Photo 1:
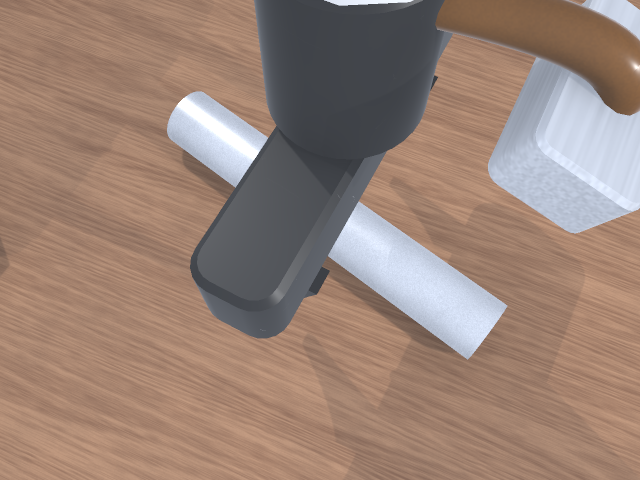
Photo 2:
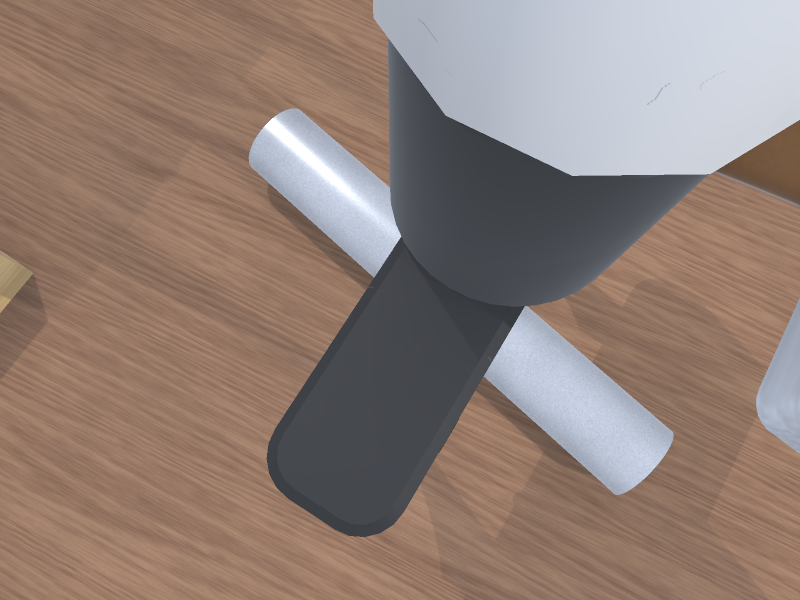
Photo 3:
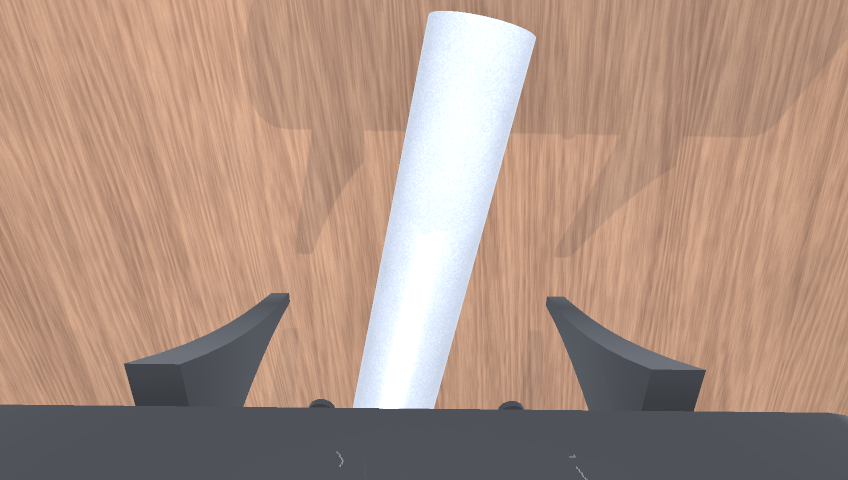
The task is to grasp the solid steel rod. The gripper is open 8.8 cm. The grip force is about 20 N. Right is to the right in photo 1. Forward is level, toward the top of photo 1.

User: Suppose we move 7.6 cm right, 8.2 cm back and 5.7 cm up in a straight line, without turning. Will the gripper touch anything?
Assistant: No.
